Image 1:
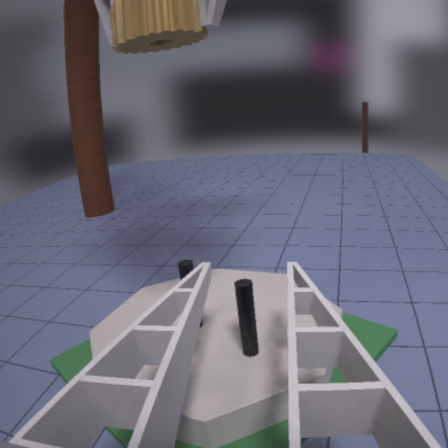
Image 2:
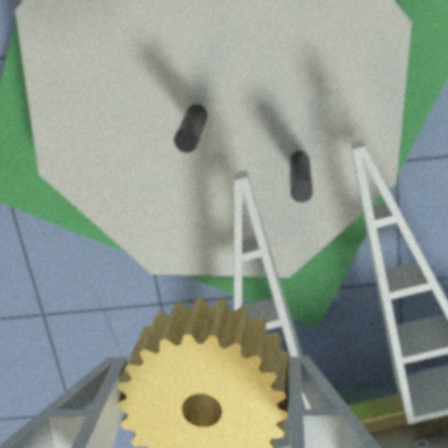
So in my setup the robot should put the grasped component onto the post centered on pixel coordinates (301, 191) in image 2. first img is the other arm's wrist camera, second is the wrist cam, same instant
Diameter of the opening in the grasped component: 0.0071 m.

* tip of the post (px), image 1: (243, 282)
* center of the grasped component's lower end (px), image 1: (160, 42)
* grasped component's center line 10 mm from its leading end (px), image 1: (158, 13)
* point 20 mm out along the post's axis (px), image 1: (238, 229)
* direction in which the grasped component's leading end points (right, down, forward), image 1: [0.08, 0.90, 0.42]
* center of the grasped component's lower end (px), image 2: (212, 368)
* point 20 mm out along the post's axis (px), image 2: (303, 215)
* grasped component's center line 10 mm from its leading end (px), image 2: (205, 397)
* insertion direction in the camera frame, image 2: [-0.01, -0.52, 0.85]
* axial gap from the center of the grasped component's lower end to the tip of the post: 8.38 cm
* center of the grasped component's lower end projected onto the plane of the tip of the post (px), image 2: (235, 218)
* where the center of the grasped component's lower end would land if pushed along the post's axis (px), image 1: (188, 288)

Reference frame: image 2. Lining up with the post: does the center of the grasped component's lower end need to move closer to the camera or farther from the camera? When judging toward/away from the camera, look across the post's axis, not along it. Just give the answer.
closer

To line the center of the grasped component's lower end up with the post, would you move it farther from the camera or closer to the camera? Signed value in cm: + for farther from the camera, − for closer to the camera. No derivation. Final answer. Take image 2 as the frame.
-0.88

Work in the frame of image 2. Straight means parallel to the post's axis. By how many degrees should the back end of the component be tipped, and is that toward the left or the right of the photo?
3°, toward the right.

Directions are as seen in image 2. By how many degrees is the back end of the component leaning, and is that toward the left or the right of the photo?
3°, toward the left.
